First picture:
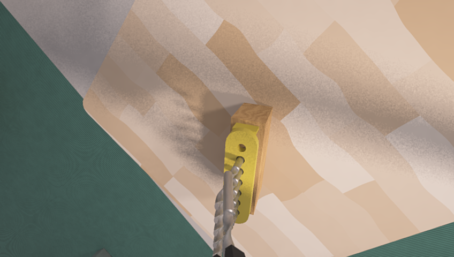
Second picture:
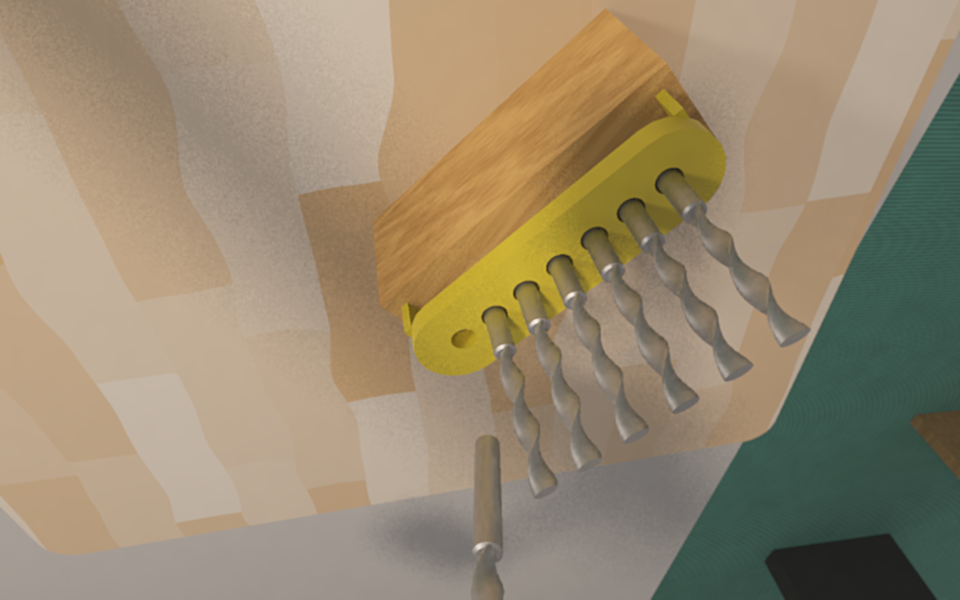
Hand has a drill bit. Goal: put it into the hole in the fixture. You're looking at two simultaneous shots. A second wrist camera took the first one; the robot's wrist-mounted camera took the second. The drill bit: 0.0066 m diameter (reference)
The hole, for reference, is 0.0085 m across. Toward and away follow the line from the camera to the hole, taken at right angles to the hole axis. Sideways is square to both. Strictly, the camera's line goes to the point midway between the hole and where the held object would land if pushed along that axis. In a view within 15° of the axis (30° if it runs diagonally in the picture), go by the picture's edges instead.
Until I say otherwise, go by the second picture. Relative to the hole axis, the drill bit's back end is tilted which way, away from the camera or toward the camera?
toward
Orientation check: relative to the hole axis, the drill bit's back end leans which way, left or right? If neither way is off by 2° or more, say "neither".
left
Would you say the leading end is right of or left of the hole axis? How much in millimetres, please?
0 mm
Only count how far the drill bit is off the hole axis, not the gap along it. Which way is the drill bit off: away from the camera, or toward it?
toward
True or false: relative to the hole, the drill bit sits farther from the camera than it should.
False
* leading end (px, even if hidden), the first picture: [228, 173]
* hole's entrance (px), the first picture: [241, 148]
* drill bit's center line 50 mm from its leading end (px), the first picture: [228, 233]
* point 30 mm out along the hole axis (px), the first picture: [231, 165]
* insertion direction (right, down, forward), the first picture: [0.33, -0.36, 0.88]
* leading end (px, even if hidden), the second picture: [487, 443]
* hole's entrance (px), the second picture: [464, 339]
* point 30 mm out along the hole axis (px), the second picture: [481, 413]
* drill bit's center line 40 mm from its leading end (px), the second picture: [487, 566]
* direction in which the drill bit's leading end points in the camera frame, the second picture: [0.01, -0.43, 0.90]
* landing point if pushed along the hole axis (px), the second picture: [463, 337]
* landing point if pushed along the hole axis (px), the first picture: [242, 148]
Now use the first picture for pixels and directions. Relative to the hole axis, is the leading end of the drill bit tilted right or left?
left
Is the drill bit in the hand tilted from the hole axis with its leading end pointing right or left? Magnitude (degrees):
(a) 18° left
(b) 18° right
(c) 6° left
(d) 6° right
a
